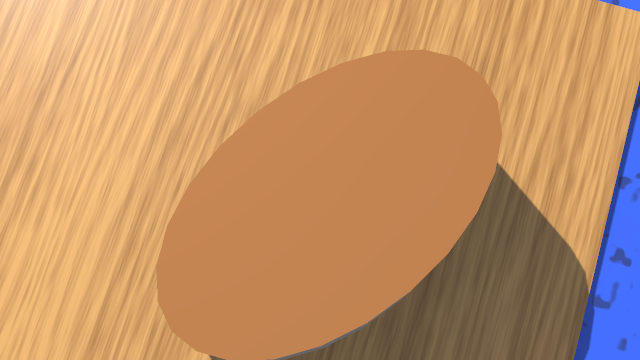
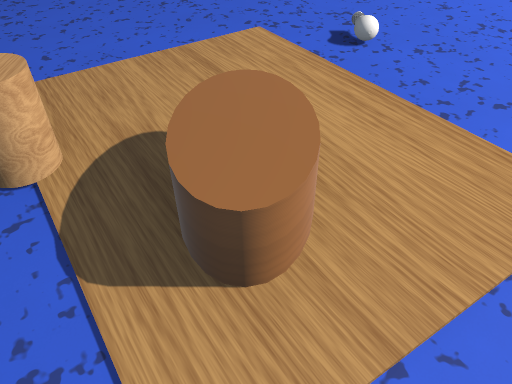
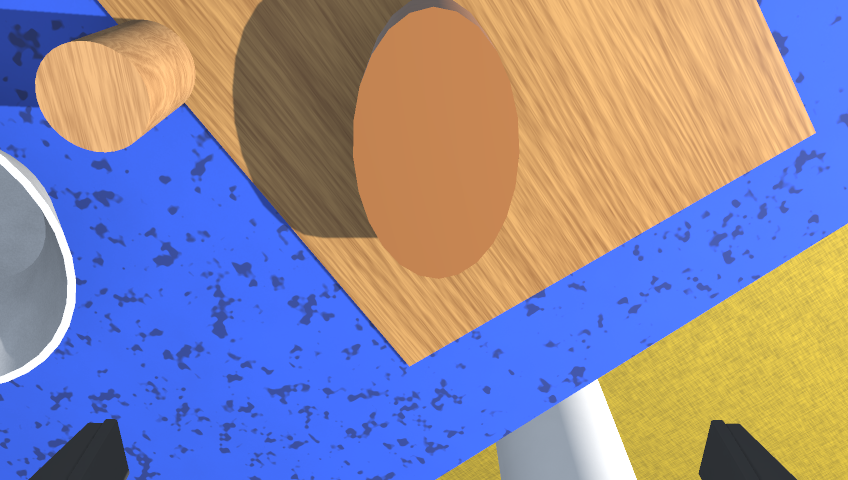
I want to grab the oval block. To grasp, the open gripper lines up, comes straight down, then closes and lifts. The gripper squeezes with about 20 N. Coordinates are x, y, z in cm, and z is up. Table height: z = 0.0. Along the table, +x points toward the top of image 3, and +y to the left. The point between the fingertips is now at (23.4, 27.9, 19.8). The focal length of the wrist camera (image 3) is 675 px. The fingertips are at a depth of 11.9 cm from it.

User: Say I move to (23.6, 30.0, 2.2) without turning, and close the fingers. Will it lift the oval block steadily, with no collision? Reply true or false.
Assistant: false

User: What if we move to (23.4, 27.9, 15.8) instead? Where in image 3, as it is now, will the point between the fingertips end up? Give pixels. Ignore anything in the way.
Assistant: (416, 323)

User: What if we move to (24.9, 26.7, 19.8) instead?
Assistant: (487, 378)
